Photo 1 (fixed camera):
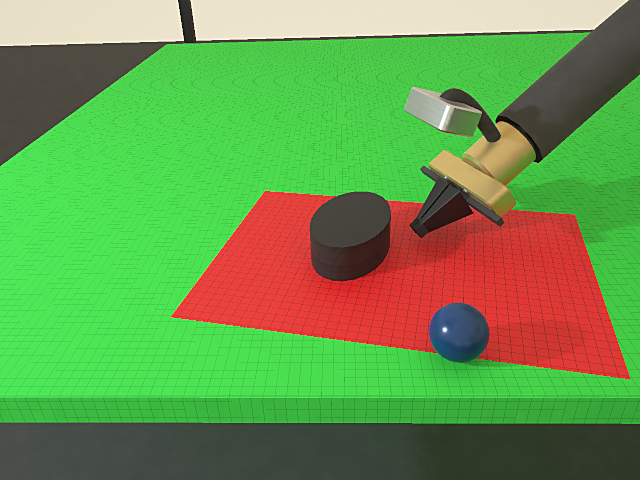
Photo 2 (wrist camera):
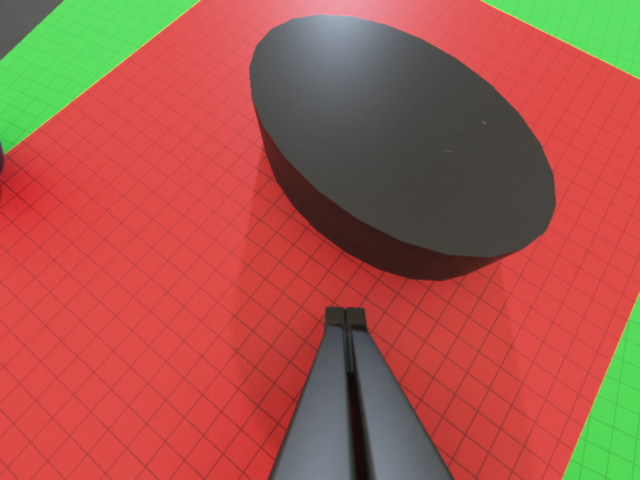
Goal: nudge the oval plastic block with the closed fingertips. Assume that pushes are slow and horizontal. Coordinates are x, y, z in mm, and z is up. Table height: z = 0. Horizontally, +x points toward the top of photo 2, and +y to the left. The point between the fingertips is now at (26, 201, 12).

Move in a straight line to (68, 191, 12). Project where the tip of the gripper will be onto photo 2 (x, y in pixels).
(366, 210)

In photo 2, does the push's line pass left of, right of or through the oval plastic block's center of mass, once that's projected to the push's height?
Through it

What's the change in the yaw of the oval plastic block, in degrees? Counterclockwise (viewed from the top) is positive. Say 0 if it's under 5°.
0

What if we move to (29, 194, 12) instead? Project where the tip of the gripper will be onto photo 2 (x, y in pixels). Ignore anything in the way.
(363, 311)

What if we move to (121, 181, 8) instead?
(381, 106)

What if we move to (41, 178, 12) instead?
(406, 278)

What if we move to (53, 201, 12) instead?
(341, 245)
